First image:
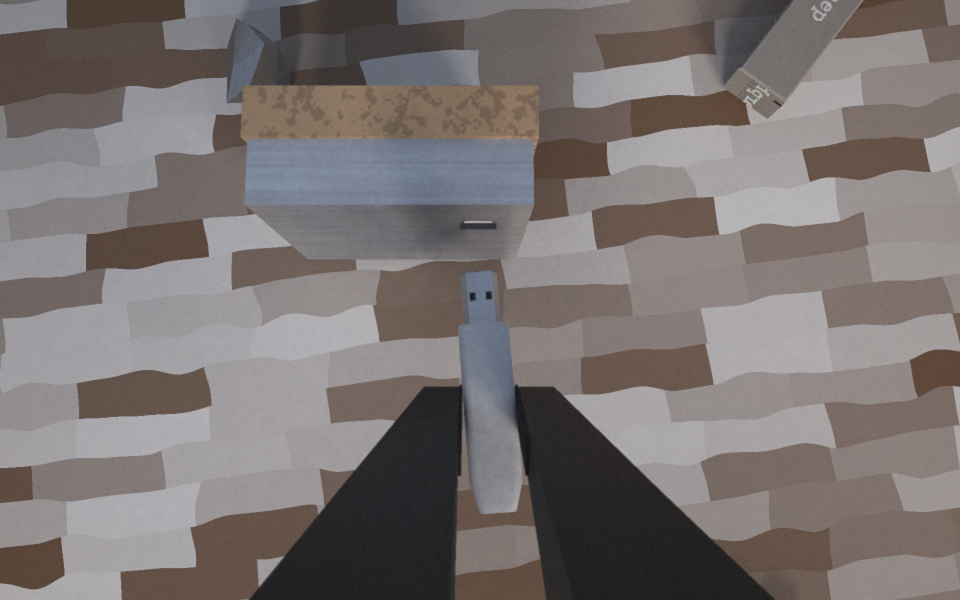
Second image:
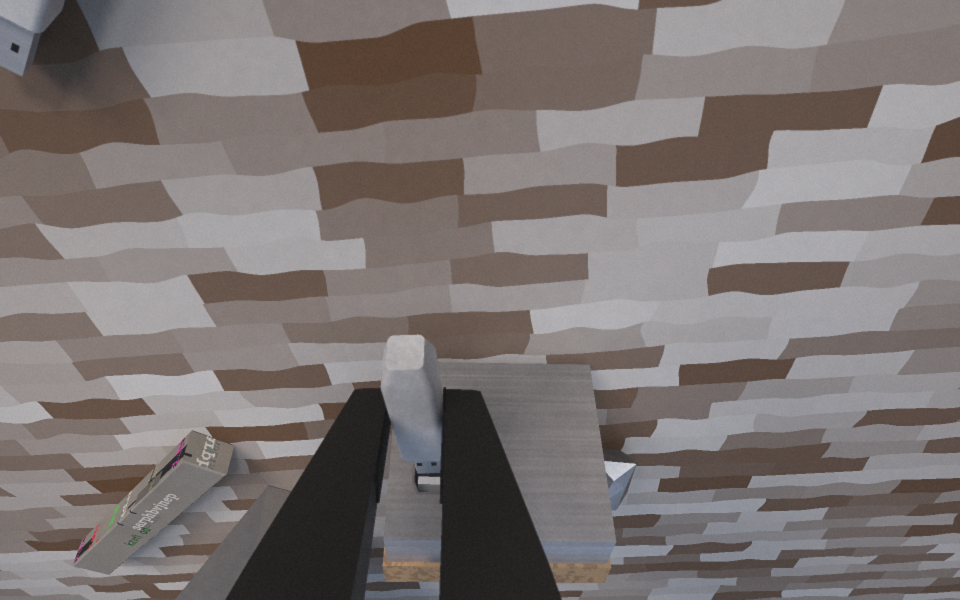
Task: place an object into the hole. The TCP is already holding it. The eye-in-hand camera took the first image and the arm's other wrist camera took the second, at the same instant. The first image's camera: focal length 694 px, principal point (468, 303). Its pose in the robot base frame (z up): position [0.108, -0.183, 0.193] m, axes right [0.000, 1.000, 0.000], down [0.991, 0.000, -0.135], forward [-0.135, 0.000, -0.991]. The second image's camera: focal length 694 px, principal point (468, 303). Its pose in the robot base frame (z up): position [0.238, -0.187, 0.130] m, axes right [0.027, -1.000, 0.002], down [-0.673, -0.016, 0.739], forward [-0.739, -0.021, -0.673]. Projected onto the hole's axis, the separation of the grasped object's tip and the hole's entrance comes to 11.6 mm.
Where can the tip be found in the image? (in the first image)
(478, 275)
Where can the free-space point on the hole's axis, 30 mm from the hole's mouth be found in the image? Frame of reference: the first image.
(478, 358)
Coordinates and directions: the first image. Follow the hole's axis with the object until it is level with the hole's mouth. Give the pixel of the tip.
(478, 224)
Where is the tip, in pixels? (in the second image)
(429, 459)
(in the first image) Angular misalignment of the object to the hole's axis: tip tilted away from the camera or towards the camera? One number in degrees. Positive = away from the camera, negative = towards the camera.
5.6
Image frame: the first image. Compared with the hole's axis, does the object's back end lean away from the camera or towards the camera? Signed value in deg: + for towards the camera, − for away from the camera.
5.6
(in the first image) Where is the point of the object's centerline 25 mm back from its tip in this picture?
(487, 387)
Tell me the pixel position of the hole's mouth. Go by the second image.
(430, 479)
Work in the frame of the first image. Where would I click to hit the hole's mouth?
(478, 225)
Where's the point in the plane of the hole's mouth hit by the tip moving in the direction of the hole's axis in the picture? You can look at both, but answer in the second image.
(430, 482)
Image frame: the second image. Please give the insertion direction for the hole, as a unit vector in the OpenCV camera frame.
[-0.03, 0.67, 0.74]
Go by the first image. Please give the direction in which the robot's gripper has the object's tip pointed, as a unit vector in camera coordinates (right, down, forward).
[-0.08, -0.97, 0.23]
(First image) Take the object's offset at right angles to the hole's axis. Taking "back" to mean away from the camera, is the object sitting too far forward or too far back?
too far forward
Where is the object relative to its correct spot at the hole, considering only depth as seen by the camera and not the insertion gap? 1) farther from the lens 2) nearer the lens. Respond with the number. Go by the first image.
2
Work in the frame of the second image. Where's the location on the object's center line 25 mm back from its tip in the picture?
(418, 413)
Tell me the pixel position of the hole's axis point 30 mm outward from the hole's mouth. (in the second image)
(428, 416)
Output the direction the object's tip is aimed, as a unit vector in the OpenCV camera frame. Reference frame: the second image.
[0.05, 0.60, 0.80]
